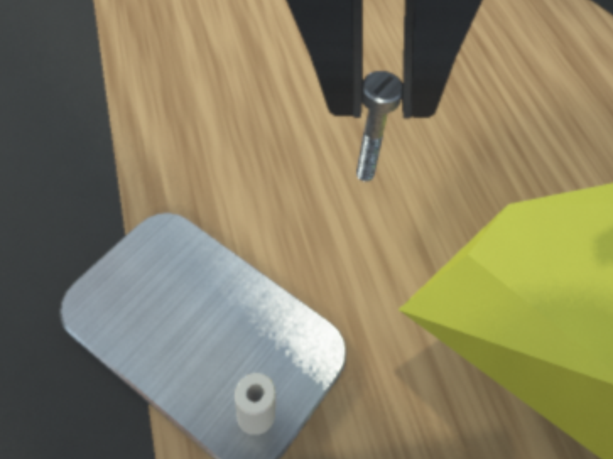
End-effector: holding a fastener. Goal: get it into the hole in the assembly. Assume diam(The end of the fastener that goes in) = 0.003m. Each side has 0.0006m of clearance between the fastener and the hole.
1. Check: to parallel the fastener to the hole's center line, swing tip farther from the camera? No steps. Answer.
no

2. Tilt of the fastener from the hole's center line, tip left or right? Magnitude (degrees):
1° left

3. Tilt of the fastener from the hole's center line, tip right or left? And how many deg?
1° left

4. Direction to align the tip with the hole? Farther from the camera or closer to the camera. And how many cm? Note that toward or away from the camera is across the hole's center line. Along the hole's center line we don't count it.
0.3 cm closer

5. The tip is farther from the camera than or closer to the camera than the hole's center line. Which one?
farther
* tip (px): [365, 174]
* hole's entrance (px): [255, 392]
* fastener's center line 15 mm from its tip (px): [376, 117]
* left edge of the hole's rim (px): [246, 392]
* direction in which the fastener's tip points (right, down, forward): [-0.12, 0.66, 0.74]
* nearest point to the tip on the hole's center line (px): [244, 186]
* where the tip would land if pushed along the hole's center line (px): [333, 379]
